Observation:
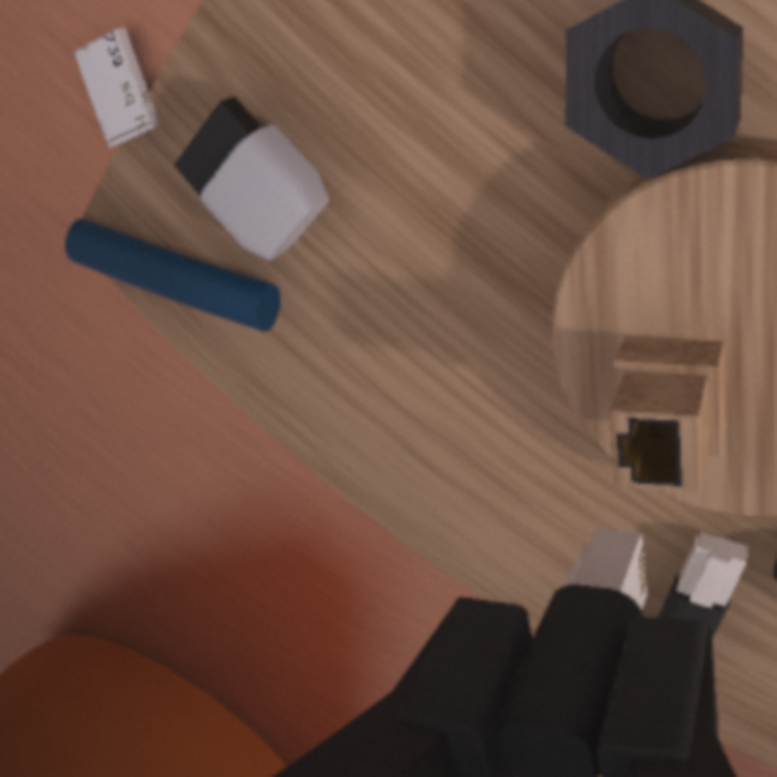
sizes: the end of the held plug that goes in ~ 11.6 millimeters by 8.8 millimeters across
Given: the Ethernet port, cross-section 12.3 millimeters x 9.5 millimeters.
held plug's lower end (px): (622, 561)
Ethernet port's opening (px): (655, 452)
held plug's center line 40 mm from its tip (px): (551, 745)
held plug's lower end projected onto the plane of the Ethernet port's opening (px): (653, 453)

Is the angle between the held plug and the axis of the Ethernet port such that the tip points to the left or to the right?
right

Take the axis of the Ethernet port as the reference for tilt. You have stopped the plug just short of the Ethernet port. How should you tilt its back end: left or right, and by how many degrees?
Right, 3°

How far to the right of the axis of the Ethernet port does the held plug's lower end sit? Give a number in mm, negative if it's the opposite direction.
-0.2

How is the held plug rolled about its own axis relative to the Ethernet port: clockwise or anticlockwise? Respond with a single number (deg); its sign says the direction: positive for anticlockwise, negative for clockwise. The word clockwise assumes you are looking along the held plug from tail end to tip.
+1
